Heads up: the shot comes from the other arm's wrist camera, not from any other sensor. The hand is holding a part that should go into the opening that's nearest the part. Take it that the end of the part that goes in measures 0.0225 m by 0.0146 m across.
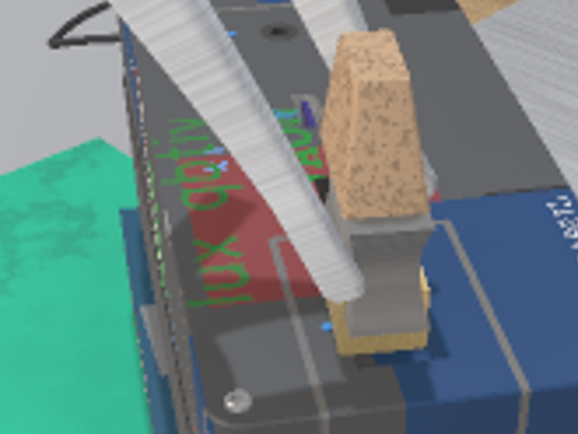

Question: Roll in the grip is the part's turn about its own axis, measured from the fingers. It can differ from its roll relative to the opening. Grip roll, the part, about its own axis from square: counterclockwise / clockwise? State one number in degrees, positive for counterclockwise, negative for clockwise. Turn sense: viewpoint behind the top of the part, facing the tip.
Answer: 31
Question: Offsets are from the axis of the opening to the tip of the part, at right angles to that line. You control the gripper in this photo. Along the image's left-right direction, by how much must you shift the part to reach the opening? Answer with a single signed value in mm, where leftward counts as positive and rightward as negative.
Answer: -3 mm
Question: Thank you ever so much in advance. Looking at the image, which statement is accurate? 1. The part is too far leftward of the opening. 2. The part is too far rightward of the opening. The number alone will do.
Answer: 1
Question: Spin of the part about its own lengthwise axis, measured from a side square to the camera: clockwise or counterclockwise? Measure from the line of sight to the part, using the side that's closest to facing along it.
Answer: Counterclockwise
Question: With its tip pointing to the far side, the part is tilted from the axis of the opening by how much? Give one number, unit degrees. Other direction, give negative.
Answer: 0
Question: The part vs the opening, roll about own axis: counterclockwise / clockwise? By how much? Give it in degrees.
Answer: 3° clockwise
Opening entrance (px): (389, 320)
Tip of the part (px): (371, 314)
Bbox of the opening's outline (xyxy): [333, 278, 450, 366]
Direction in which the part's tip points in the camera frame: [-0.02, 0.70, 0.71]
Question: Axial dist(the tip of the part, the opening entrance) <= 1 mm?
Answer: Yes
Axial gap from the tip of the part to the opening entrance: 0 mm
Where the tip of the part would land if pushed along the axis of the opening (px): (371, 315)
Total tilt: 0°
